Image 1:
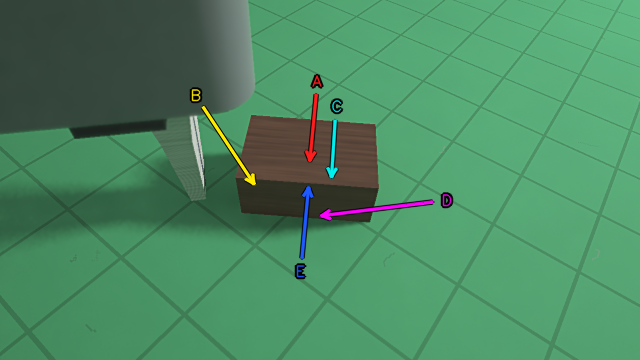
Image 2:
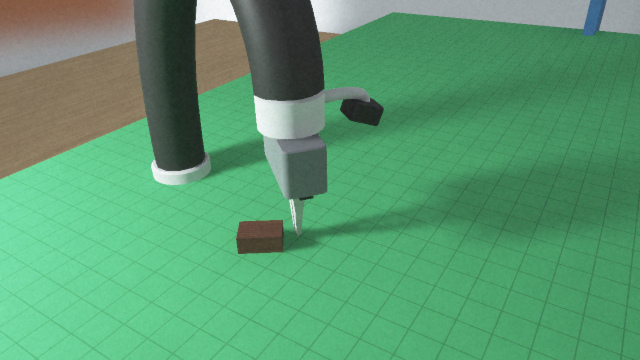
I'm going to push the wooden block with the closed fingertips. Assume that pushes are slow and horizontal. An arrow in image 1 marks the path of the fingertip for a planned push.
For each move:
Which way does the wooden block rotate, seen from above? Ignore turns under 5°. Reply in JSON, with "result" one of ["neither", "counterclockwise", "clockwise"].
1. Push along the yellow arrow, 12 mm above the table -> {"result": "counterclockwise"}
